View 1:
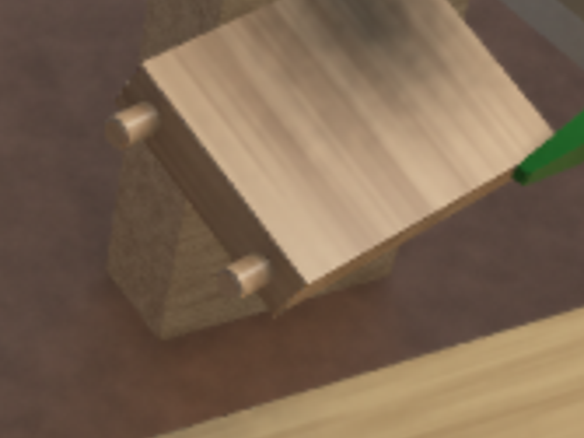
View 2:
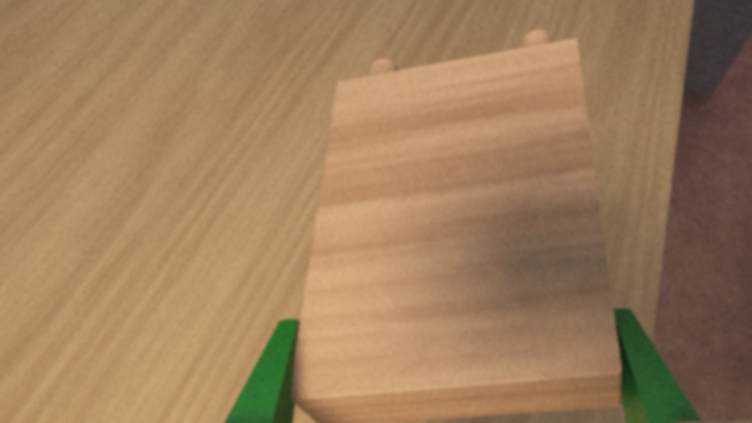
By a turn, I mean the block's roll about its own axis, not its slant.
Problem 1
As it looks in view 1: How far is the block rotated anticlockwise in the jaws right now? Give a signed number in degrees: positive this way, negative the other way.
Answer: -11.6

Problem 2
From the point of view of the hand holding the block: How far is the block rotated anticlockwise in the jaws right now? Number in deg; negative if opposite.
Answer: 11.6
